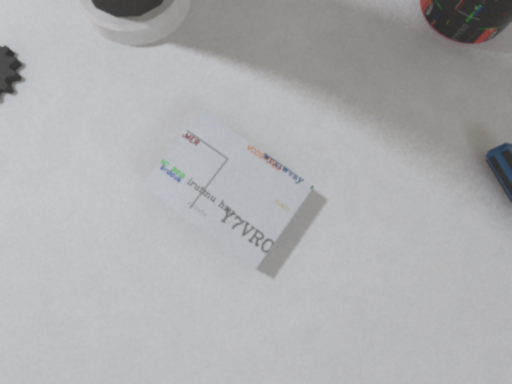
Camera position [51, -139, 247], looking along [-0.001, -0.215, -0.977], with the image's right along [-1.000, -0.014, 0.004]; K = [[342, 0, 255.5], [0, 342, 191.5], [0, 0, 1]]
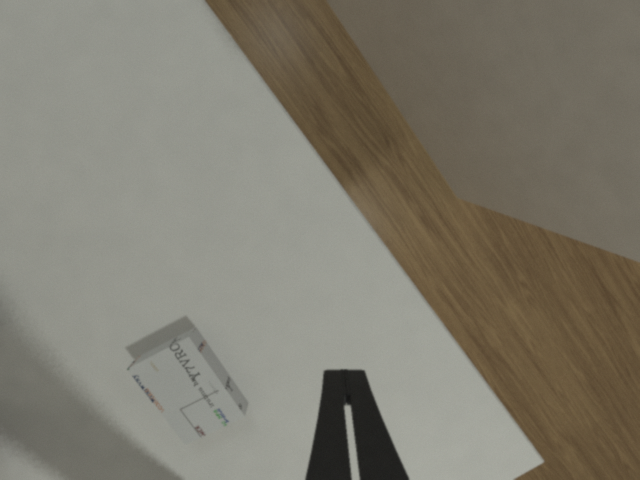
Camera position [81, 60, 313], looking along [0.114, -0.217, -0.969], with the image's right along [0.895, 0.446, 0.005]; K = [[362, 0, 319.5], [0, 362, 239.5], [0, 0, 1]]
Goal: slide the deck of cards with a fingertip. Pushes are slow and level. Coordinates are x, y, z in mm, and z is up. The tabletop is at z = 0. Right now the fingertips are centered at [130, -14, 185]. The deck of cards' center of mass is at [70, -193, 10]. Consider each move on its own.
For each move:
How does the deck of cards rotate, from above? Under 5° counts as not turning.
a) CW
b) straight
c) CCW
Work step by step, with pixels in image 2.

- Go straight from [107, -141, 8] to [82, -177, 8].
Center of mass: [190, 386]
Path: [247, 357] to [208, 376]
The line of the push goes through the center of mass.
That leaves almost no lever to turn it.
Answer: b

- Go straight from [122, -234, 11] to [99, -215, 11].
Center of mass: [190, 386]
Path: [223, 438] to [208, 416]
The line of the push goes through the center of mass.
That leaves almost no lever to turn it.
Answer: b

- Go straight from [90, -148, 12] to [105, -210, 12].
Center of mass: [190, 386]
Path: [226, 358] to [216, 415]
Looking along the push, its line passes 29 mm left of the center of mass.
Pushing on the left turns it clockwise.
Answer: a

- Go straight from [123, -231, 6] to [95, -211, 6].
Center of mass: [190, 386]
Path: [226, 433] to [208, 408]
Looking along the push, its line passes 1 mm left of the center of mass.
That leaves almost no lever to turn it.
Answer: b

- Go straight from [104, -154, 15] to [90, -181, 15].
Center of mass: [190, 386]
Path: [237, 371] to [212, 388]
Looking along the push, its line passes 11 mm left of the center of mass.
Pushing on the left turns it clockwise.
Answer: a
